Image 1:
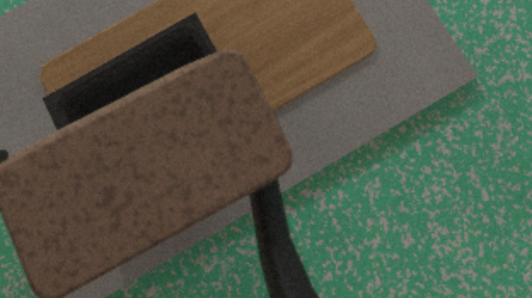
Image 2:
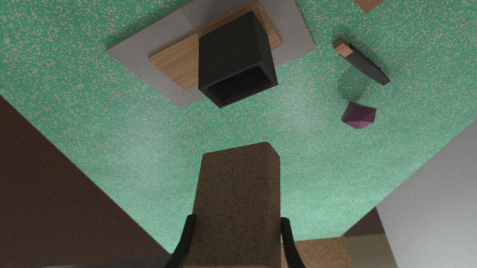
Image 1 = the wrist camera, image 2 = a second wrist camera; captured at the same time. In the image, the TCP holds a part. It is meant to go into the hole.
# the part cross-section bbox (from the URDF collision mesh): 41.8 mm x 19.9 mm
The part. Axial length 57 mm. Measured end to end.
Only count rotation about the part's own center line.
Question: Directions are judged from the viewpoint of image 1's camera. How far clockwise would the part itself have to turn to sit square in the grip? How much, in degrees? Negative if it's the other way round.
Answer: 28
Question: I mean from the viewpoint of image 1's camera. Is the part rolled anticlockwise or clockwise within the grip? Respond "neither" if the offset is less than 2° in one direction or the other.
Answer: Anticlockwise
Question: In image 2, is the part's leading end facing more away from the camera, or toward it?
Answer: Away
